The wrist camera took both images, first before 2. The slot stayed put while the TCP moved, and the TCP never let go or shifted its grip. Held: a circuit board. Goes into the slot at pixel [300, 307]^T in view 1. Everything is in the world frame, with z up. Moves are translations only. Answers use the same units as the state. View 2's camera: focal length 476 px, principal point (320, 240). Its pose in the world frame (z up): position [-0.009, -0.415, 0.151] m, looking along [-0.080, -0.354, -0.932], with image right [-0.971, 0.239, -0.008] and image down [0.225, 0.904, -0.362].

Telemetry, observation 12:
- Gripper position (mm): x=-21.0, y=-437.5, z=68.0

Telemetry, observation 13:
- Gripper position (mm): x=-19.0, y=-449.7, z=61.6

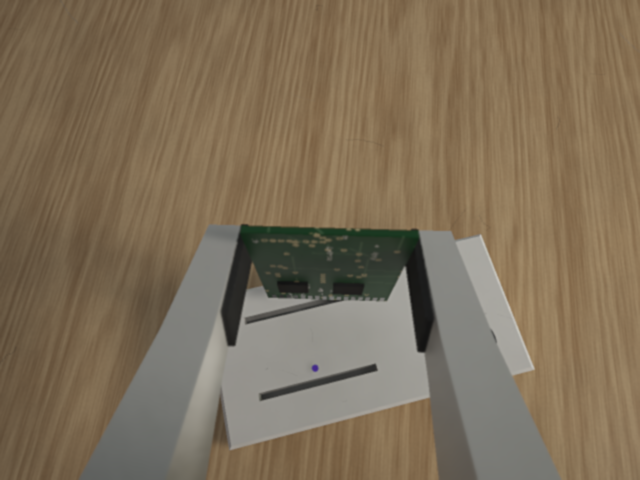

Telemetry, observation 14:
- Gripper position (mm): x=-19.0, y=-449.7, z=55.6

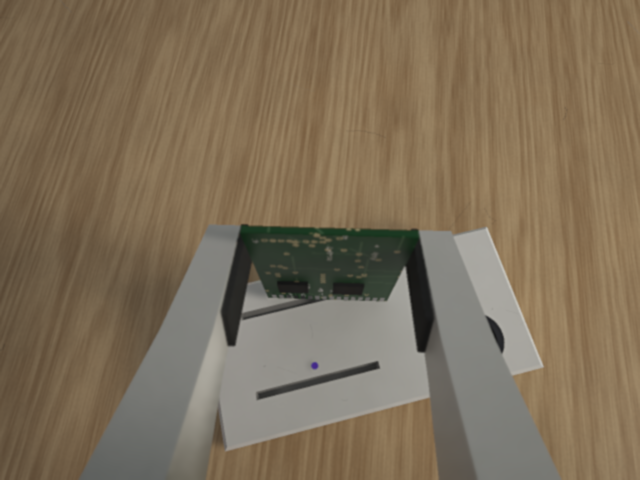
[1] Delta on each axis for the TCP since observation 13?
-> x=0.0, y=0.0, z=-6.0

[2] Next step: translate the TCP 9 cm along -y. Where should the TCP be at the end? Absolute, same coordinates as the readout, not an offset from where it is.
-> x=-19.0, y=-539.7, z=55.6
